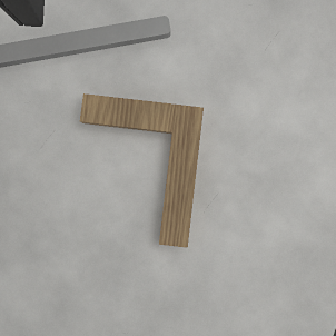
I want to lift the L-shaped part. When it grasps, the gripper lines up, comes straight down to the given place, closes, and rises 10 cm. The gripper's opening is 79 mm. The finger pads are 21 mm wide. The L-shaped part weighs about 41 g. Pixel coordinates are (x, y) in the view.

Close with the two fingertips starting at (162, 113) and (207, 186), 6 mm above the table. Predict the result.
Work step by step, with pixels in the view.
Way in: a finger hits the L-shaped part at (151, 116).
Answer: A finger hits the L-shaped part on the way in.
